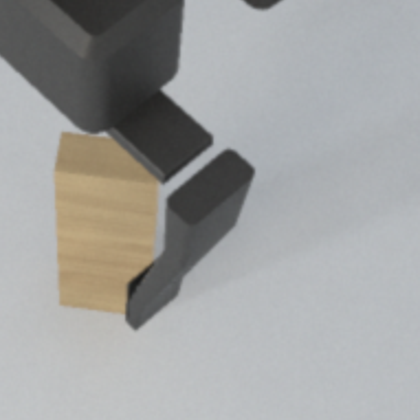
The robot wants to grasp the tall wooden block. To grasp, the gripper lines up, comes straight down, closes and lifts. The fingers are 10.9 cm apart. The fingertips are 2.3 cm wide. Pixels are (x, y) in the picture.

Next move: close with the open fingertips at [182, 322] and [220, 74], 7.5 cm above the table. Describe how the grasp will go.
The fingers miss it, and close on air.
